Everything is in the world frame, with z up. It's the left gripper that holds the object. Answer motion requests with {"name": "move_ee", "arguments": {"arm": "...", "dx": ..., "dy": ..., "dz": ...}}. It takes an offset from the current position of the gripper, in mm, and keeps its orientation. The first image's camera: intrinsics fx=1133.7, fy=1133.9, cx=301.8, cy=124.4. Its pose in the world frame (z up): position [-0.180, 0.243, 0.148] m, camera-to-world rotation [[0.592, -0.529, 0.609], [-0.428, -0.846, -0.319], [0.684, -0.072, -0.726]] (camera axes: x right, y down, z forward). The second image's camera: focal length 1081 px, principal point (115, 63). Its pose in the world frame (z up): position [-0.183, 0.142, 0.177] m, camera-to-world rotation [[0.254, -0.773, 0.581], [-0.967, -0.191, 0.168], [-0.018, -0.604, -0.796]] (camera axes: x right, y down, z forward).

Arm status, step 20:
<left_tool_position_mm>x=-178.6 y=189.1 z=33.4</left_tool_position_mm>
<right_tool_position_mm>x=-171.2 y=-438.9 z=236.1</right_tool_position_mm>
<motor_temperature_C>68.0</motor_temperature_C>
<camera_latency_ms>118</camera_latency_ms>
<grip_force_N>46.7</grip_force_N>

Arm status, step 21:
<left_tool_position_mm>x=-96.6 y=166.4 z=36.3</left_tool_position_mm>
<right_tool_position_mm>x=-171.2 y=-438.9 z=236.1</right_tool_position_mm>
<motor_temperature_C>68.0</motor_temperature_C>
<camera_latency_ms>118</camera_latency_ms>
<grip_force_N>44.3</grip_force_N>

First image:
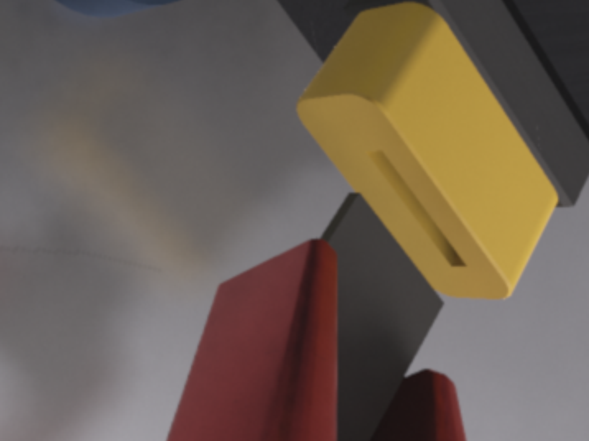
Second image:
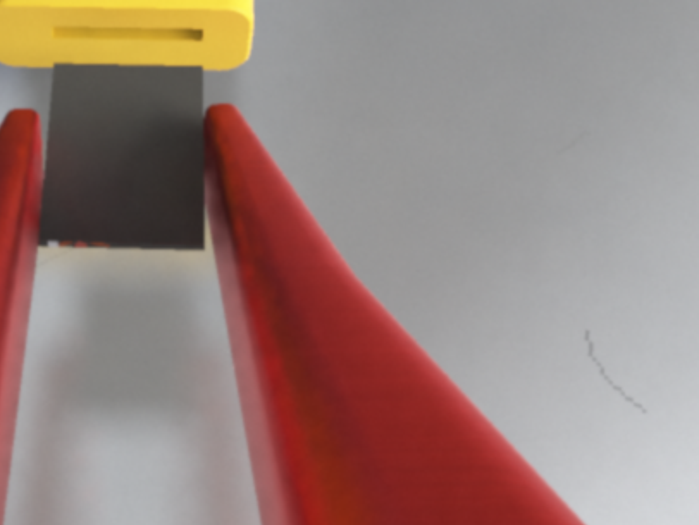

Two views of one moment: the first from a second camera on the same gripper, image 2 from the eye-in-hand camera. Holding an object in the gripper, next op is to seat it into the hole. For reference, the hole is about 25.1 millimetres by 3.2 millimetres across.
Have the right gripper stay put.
{"name": "move_ee", "arguments": {"arm": "right", "dx": 0.0, "dy": 0.0, "dz": 0.0}}
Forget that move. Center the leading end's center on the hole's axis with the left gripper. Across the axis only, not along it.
{"name": "move_ee", "arguments": {"arm": "left", "dx": -0.1, "dy": 0.4, "dz": 0.0}}
